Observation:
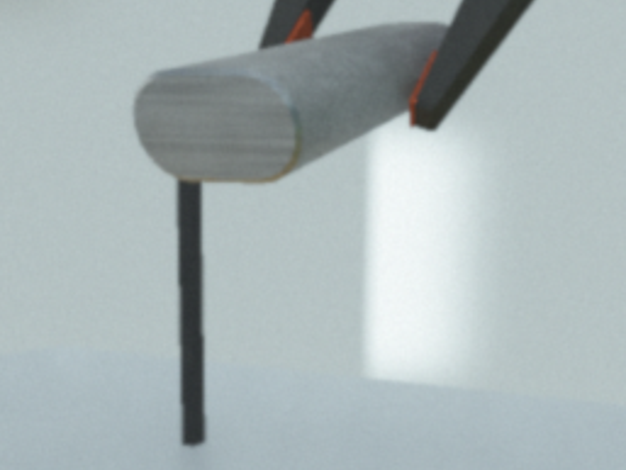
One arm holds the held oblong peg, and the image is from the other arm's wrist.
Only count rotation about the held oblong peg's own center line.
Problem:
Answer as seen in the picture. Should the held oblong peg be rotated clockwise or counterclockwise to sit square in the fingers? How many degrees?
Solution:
16.5° clockwise

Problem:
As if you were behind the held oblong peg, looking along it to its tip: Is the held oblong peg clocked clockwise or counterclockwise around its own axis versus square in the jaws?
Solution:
Clockwise
